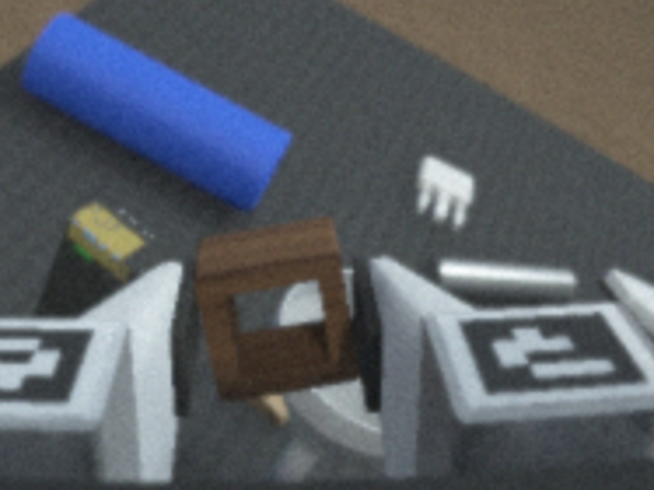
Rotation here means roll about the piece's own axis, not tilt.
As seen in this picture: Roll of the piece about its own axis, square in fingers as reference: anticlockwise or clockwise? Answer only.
anticlockwise
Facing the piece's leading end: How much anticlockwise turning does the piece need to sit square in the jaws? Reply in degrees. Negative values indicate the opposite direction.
+9
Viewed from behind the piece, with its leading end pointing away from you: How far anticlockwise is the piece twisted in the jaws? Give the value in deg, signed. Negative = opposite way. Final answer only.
+9
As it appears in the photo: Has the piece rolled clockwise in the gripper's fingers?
no
